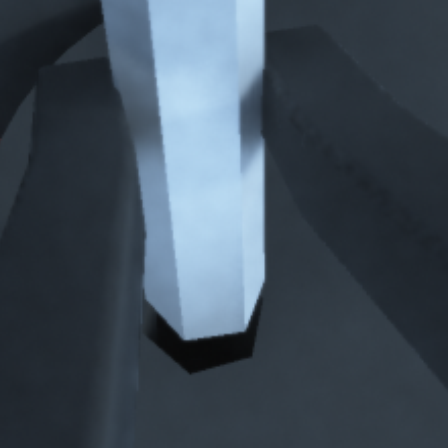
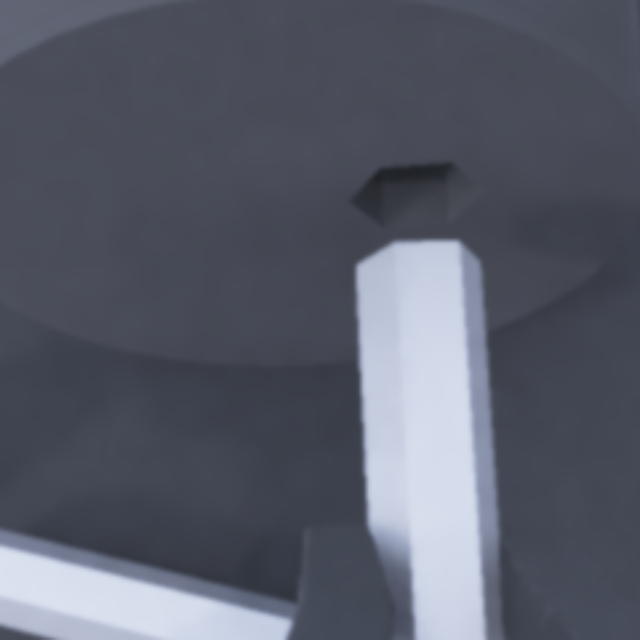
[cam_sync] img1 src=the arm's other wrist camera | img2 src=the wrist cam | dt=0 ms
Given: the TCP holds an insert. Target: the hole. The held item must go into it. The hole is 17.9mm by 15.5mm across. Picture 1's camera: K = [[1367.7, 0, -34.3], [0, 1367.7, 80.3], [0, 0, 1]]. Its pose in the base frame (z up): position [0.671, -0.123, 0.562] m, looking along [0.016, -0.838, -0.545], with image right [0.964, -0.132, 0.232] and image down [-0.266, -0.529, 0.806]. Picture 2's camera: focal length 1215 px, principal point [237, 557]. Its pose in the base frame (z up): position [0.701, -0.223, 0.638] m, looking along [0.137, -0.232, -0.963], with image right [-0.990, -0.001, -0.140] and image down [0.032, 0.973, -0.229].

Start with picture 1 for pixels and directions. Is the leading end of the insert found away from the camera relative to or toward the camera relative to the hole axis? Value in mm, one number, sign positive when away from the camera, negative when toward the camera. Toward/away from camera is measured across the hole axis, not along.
-0.4
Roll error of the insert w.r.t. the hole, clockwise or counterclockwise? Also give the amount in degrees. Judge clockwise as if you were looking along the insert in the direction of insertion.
8.1° clockwise
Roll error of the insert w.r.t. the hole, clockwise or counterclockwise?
Clockwise
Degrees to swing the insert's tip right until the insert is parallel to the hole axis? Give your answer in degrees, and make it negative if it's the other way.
-2.9
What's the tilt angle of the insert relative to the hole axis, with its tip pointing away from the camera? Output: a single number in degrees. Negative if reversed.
-4.2
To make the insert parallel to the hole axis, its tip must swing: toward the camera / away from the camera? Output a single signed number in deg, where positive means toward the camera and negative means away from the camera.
-4.2
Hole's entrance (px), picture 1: [202, 315]
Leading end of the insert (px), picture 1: [204, 289]
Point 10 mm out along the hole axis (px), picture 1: [203, 286]
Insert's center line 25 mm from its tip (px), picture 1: [197, 191]
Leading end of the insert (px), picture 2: [418, 264]
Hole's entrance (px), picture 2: [416, 196]
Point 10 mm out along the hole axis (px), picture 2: [418, 265]
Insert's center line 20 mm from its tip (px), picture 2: [427, 413]
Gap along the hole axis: 9.9 mm
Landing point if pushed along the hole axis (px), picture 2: [415, 194]
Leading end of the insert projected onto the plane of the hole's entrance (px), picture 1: [203, 317]
